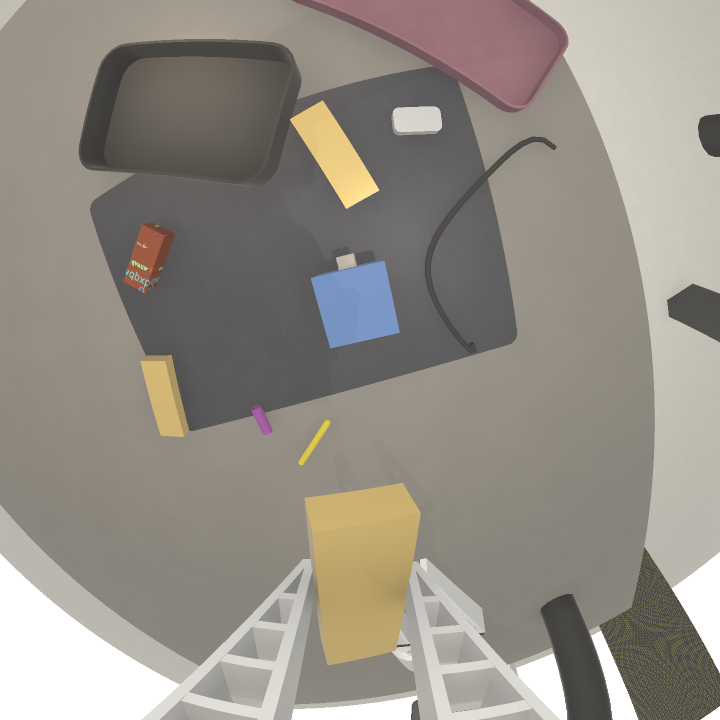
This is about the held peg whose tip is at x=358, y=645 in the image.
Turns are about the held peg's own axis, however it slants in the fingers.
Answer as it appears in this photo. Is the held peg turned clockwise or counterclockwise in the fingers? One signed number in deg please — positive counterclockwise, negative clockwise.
16
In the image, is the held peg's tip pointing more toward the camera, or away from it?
away
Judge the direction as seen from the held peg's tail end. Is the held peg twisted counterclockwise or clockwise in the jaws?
counterclockwise
